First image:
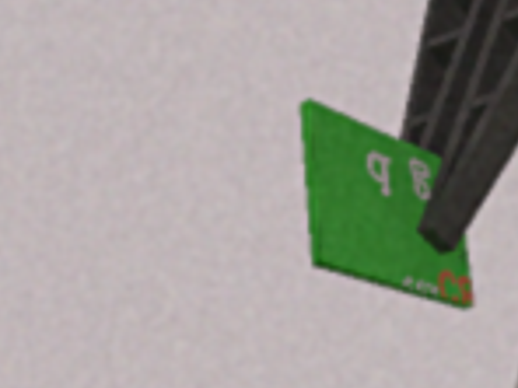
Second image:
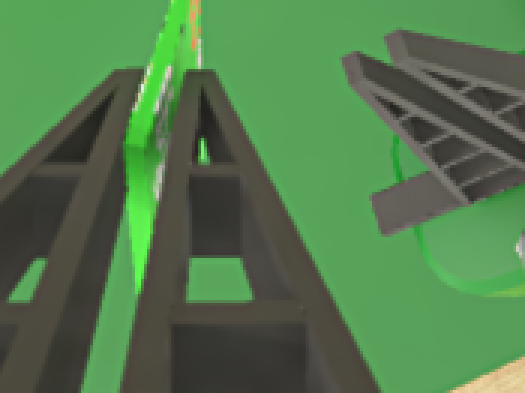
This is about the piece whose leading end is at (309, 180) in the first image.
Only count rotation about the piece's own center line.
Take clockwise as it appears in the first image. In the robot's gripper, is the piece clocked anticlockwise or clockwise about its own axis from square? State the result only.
anticlockwise

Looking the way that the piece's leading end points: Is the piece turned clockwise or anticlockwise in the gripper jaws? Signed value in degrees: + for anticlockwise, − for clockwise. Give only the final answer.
-9

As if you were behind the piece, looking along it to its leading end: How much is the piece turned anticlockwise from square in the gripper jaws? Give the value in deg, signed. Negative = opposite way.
-9
